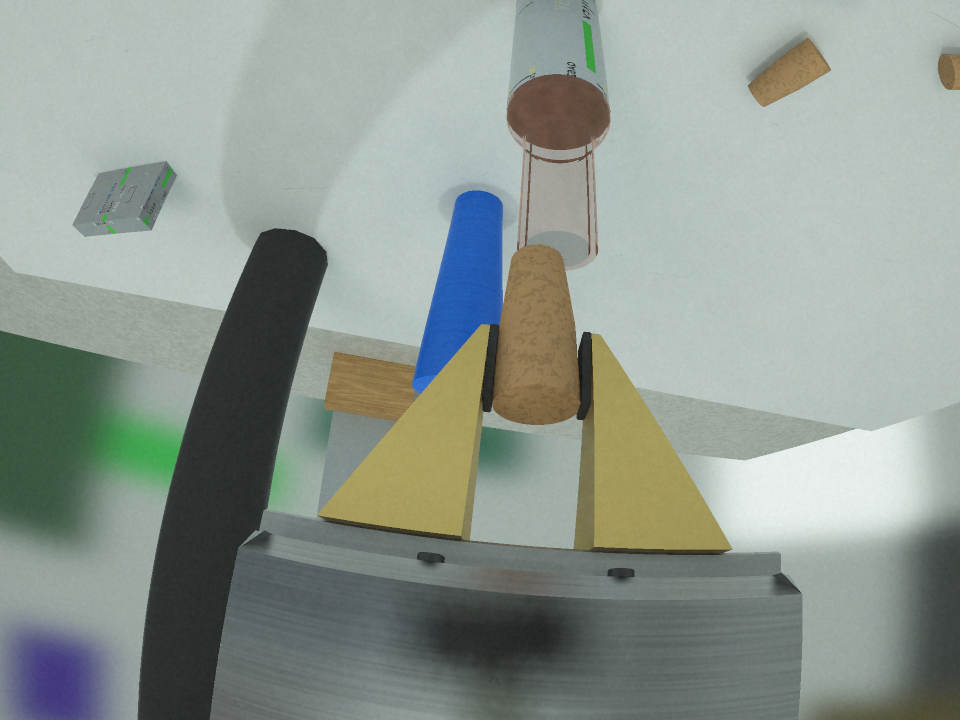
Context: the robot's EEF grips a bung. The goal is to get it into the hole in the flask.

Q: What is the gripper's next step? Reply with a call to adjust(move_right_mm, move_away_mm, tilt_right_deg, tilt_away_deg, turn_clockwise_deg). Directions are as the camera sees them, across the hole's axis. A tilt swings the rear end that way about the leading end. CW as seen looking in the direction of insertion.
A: adjust(5.9, 9.4, -2, 11, 0)
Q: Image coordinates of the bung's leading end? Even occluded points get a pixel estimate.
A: (537, 262)
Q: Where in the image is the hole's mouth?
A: (557, 250)
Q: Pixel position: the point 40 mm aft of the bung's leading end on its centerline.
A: (536, 386)
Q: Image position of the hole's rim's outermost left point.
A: (524, 248)
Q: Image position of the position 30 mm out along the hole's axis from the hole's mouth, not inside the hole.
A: (554, 338)
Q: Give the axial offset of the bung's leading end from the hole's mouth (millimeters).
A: 11.0 mm
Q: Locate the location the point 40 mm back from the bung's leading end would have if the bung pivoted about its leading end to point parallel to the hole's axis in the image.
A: (530, 397)
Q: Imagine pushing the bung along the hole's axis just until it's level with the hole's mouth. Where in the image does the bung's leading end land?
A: (538, 231)
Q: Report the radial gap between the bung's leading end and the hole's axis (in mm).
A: 11.1 mm
